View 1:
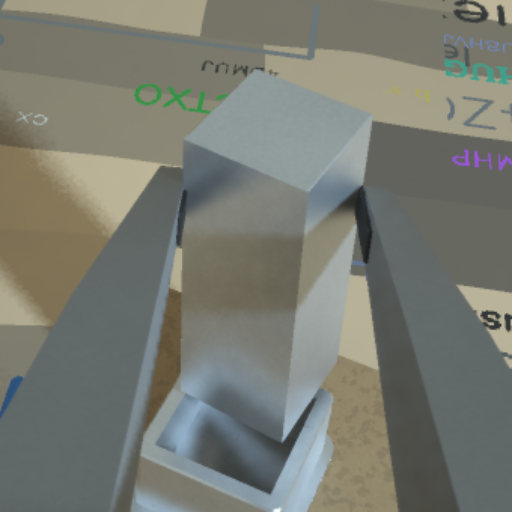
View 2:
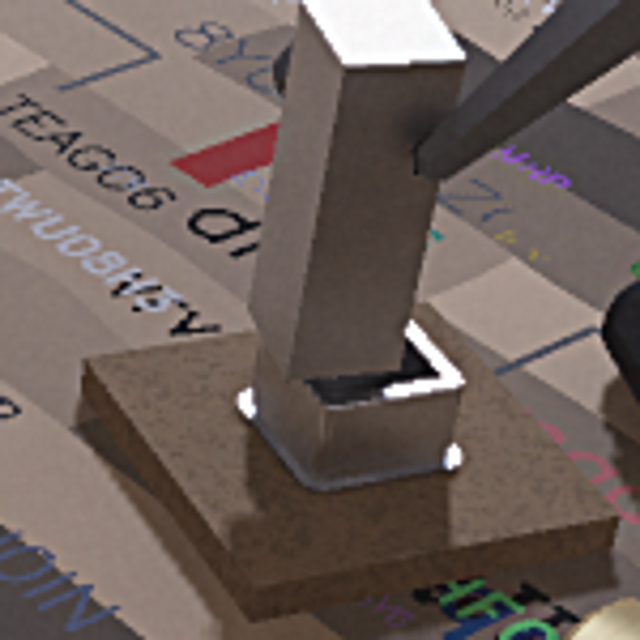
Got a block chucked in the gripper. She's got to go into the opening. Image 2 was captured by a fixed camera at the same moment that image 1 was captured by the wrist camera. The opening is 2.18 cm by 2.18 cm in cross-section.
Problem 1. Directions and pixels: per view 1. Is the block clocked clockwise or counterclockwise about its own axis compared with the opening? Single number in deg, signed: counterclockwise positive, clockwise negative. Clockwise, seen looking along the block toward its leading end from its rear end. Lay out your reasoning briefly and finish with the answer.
Across its leading end, its midline runs from (211, 352) to (310, 401)
Matched to the opening, that would run from (208, 357) to (313, 396)
So it's rolled about 7° clockwise
Answer: -7
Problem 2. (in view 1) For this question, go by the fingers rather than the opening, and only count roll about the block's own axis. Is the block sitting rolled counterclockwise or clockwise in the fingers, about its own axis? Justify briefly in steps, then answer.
Across its leading end, its midline runs from (211, 352) to (310, 401)
Square in the fingers, that would run from (202, 372) to (317, 380)
So it's rolled about 28° clockwise
Answer: clockwise
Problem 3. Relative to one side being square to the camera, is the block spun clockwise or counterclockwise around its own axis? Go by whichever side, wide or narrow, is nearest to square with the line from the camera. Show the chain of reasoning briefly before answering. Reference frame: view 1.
Across its leading end, its midline runs from (211, 352) to (310, 401)
Square to the camera, that would run from (203, 371) to (317, 381)
So it's rolled about 26° clockwise
Answer: clockwise
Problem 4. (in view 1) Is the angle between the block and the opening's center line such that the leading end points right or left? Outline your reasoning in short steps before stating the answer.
Leading end at (260, 376)
50 mm back along its center line: (276, 169)
If it were straight, that would be at (290, 172)
The difference has a component of 13.7 px left
At about 6.56 px/mm, that's 13.7 / 6.56 = 2.1 mm
Its rear end leans asin(2.1 / 50) = 2° that way, so its leading end points right
Answer: right
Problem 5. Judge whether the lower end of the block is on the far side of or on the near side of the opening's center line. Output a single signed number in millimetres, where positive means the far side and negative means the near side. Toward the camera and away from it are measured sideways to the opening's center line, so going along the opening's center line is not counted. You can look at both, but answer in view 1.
7.5
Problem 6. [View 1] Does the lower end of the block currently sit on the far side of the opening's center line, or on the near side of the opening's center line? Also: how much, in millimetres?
far side, 7.5 mm
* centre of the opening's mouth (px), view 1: (238, 420)
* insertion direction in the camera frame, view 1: [-0.10, 0.77, 0.63]
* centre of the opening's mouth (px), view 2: (361, 353)
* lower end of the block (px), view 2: (322, 341)
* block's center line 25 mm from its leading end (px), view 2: (347, 214)
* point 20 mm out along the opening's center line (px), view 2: (379, 251)
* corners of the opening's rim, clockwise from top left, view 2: (278, 329), (387, 311), (446, 377), (334, 397)
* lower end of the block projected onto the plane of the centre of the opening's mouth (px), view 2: (319, 359)
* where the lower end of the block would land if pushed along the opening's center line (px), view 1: (258, 388)
